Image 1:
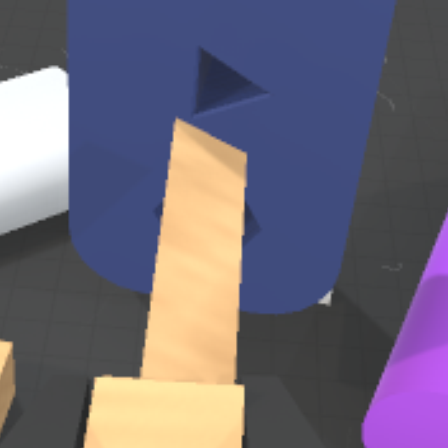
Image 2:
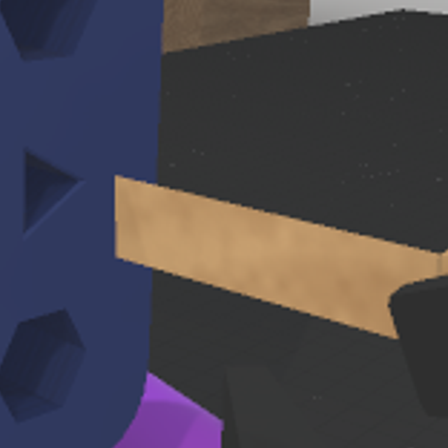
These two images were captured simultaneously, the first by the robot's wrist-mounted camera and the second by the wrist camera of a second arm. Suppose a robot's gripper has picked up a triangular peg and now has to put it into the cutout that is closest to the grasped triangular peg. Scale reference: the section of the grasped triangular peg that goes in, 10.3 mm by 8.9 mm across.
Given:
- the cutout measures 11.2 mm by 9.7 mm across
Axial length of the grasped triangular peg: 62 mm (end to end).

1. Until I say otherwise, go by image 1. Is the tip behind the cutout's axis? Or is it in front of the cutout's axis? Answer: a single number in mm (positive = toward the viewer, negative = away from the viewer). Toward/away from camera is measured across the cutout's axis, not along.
0.9

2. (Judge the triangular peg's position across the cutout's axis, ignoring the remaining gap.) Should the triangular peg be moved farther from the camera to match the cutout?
Yes
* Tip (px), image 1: (199, 151)
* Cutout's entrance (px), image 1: (220, 87)
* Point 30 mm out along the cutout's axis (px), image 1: (178, 230)
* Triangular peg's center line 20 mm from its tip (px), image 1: (188, 260)
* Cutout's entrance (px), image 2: (45, 189)
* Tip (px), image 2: (131, 210)
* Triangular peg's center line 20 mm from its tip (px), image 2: (270, 246)
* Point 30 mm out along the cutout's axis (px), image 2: (218, 245)
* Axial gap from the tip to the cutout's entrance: 15.9 mm
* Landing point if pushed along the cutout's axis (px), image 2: (45, 182)
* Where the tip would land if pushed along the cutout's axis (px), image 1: (220, 81)
